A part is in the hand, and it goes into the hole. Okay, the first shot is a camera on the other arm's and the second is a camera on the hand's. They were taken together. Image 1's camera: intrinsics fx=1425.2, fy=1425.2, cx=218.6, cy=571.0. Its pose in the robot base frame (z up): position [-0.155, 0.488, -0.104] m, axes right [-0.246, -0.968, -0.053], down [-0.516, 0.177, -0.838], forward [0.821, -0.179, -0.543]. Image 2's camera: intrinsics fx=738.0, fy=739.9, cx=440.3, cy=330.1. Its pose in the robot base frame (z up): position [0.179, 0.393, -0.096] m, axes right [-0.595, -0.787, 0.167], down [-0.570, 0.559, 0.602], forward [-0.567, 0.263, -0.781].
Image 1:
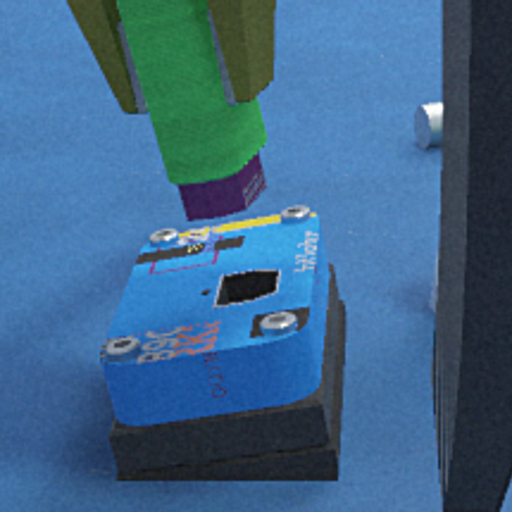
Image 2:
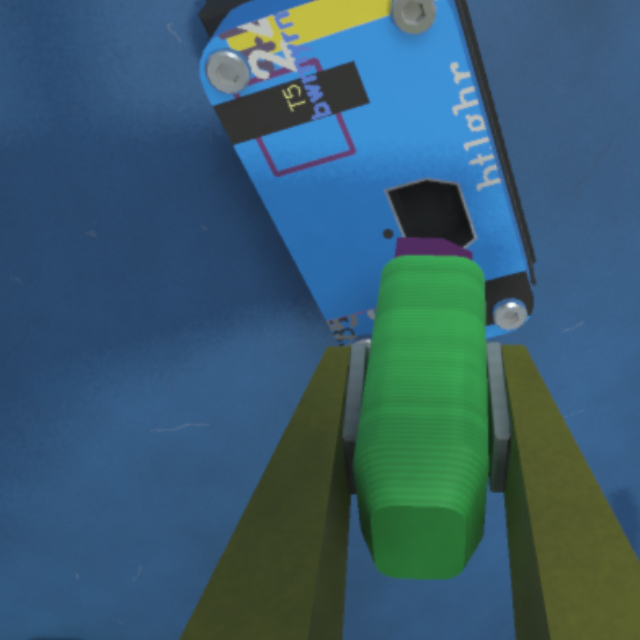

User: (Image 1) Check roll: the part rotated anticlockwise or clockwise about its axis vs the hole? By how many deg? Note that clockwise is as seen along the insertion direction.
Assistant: Clockwise, 17.4°
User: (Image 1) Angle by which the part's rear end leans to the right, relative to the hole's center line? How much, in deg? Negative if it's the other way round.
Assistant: -3.1
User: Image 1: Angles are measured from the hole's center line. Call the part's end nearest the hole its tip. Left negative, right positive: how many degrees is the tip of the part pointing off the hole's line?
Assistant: 3.1°
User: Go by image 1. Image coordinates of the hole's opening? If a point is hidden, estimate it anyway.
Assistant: (248, 286)
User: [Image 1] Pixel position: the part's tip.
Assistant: (230, 202)
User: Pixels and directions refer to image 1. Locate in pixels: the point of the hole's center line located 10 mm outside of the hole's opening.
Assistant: (238, 240)
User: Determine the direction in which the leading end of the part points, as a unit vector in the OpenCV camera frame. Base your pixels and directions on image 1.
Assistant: [0.26, 0.82, 0.52]
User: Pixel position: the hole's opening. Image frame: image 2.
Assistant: (434, 220)
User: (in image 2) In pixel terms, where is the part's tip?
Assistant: (434, 278)
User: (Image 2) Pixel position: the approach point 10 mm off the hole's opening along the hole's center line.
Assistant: (434, 251)
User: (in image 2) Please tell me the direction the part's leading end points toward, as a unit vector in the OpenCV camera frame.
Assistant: [0.03, -0.67, 0.75]
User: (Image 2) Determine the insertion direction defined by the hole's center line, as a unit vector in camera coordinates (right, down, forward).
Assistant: [-0.02, -0.65, 0.76]
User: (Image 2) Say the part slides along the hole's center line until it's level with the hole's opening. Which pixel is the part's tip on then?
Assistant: (433, 220)
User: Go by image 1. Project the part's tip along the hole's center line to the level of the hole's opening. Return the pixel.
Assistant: (248, 286)
